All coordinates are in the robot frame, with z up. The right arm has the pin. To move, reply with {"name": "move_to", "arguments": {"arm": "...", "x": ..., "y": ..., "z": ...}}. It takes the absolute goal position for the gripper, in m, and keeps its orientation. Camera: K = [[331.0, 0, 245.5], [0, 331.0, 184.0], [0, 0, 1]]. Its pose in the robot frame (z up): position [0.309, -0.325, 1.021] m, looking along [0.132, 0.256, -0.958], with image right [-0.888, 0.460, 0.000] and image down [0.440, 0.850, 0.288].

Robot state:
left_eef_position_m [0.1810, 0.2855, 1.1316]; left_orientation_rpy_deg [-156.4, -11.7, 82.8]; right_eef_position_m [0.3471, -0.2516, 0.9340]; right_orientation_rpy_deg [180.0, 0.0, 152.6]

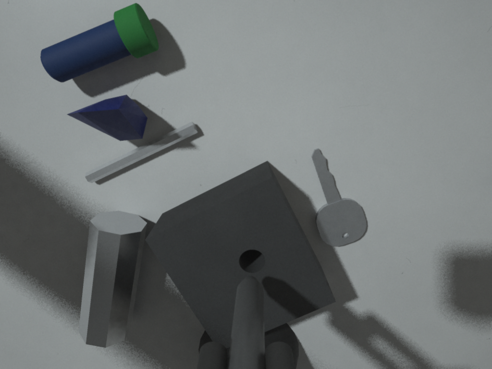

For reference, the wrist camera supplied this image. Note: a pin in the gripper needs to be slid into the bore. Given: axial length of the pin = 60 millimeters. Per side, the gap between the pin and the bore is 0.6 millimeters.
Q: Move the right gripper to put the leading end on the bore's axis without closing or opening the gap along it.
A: {"name": "move_to", "arguments": {"arm": "right", "x": 0.3447, "y": -0.2542, "z": 0.9340}}
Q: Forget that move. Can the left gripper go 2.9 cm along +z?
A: {"name": "move_to", "arguments": {"arm": "left", "x": 0.1810, "y": 0.2855, "z": 1.1606}}
